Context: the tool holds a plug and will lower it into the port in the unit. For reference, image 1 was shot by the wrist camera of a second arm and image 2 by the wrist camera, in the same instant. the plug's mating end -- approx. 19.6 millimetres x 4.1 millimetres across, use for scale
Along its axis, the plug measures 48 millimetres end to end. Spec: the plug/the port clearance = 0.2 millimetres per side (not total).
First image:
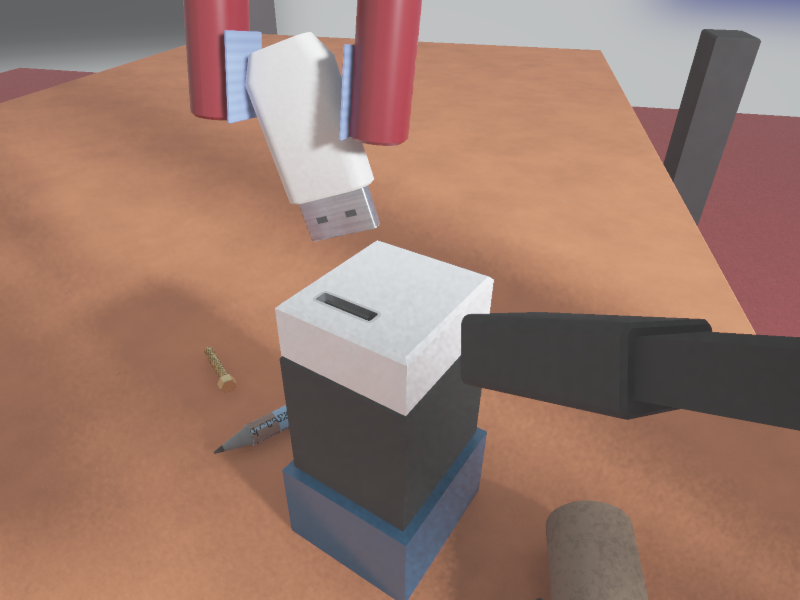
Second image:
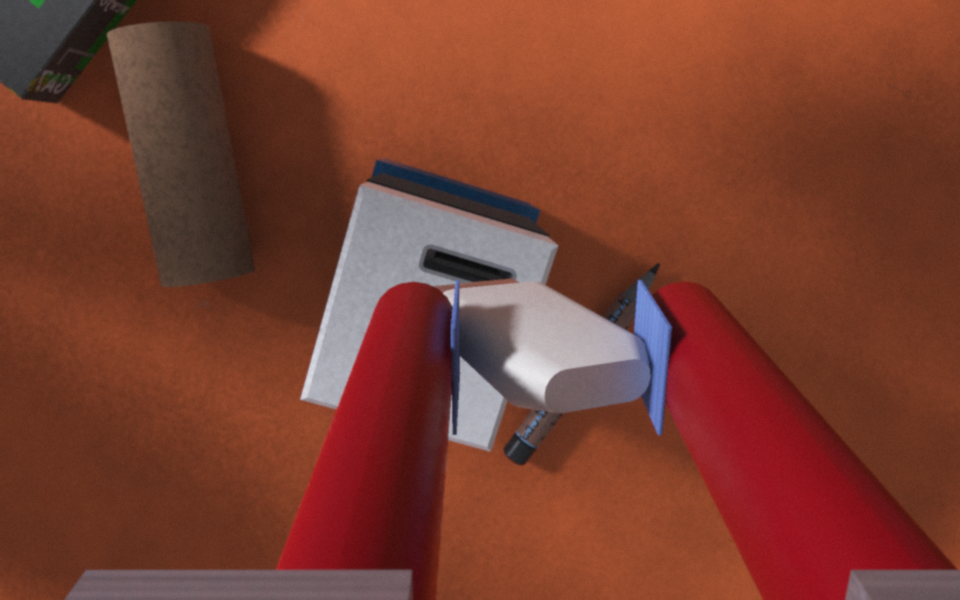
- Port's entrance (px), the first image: [346, 306]
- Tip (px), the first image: [345, 232]
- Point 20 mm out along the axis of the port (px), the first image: [343, 245]
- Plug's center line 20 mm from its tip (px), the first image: [320, 159]
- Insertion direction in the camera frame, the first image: [-0.01, 0.83, 0.55]
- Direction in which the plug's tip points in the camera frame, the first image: [0.29, 0.89, 0.36]
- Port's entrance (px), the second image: [467, 270]
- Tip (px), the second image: [468, 292]
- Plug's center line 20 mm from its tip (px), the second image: [512, 323]
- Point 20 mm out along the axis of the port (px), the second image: [471, 285]
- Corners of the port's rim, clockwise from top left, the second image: [427, 247], [513, 273], [507, 292], [421, 267]
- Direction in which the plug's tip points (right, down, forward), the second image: [-0.39, -0.28, 0.88]
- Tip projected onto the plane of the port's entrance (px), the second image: [465, 273]
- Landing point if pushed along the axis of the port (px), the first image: [349, 305]
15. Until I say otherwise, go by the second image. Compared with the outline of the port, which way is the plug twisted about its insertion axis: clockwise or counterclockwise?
It's twisted counterclockwise.
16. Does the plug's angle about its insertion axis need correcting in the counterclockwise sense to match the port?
No.
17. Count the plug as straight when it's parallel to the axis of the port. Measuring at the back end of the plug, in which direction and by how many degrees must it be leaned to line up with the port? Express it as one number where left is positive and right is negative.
+20°
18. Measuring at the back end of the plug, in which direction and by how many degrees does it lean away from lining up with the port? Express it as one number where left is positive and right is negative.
-20°
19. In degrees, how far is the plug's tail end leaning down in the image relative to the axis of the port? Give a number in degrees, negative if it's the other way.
6
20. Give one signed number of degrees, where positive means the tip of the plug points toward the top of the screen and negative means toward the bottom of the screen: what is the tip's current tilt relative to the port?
6
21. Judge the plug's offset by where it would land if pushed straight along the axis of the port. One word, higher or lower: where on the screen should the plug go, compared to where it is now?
higher
